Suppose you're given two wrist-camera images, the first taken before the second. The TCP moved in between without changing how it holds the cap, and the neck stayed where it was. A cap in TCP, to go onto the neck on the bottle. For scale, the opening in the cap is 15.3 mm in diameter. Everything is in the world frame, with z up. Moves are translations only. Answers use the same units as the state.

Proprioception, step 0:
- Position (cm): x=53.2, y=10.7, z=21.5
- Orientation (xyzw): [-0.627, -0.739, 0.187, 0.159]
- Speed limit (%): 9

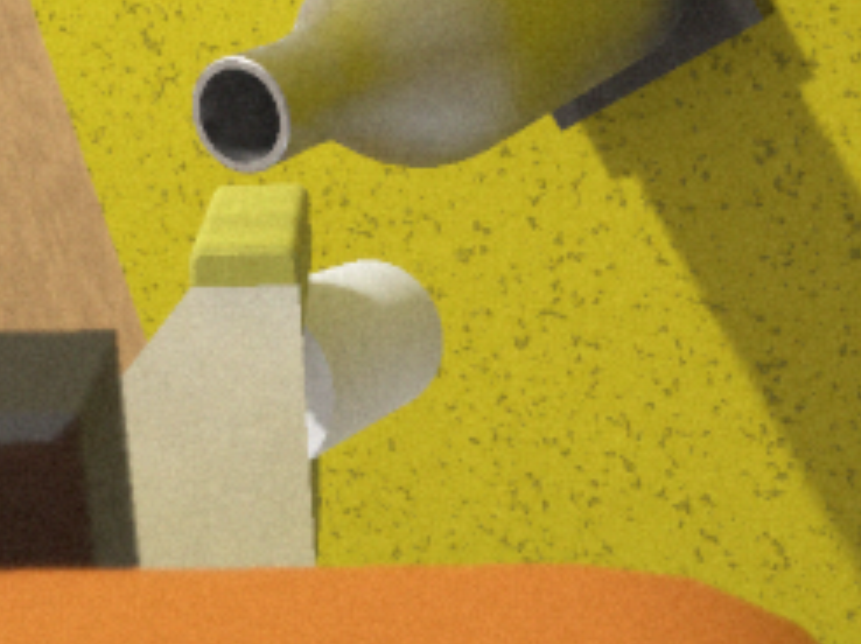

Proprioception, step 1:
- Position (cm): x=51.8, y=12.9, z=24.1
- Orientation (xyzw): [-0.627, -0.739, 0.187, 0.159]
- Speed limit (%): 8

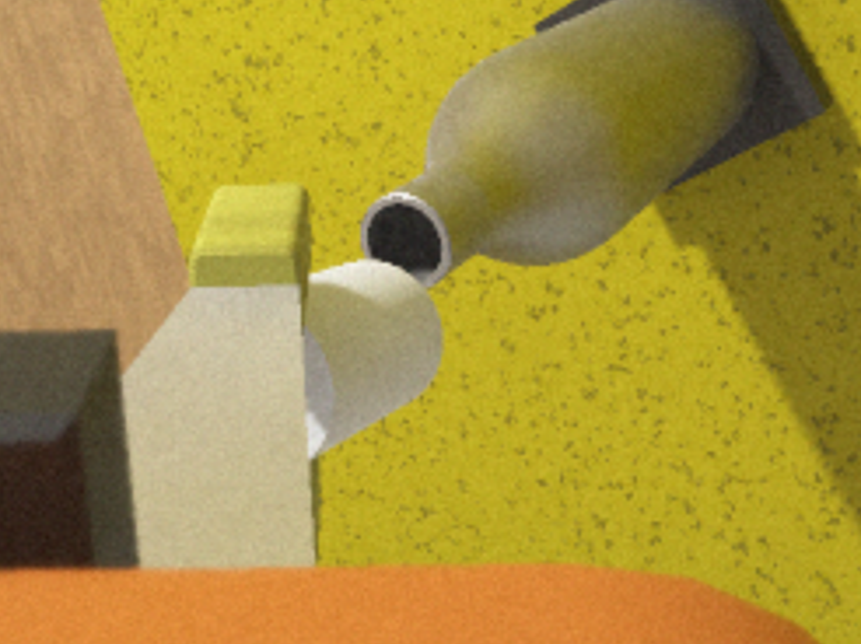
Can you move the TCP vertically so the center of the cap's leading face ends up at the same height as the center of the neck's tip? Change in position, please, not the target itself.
x=0.0, y=0.0, z=-2.7

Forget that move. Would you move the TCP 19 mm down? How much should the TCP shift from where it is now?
x=0.0, y=0.0, z=-1.9
